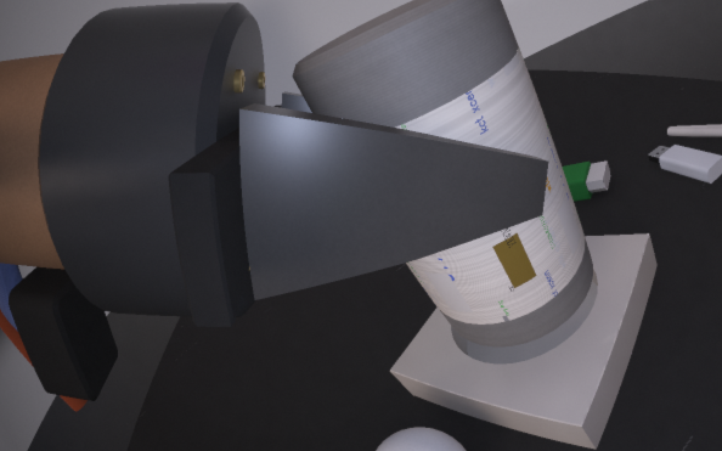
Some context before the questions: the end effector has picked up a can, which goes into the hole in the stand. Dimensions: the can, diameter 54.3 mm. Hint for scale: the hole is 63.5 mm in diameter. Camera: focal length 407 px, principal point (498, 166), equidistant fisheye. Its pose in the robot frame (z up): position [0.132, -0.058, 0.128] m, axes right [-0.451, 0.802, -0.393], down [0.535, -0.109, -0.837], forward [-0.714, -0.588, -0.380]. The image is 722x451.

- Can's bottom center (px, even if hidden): (518, 284)
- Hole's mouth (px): (521, 299)
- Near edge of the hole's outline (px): (549, 351)
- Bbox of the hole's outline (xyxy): [451, 248, 597, 363]
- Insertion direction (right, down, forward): [0.39, 0.84, 0.38]
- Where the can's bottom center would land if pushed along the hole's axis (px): (536, 318)
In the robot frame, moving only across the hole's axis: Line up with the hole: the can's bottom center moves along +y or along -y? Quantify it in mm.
11.2 mm -y
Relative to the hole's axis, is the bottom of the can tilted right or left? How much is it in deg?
1° left
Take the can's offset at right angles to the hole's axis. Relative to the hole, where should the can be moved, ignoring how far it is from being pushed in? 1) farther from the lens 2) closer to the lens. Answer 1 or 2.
1
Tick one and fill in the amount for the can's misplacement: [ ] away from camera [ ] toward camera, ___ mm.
Toward camera, 14.0 mm
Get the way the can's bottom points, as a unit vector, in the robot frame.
[-0.06, -0.08, -0.99]
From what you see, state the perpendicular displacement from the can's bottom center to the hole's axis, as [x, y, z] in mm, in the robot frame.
[-8.6, -11.2, 0.0]
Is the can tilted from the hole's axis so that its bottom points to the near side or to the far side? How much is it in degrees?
6° to the far side
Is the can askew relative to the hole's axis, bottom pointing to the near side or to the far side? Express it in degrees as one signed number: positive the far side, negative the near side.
6
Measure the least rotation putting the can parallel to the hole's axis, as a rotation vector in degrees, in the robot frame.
[5, -4, 0]
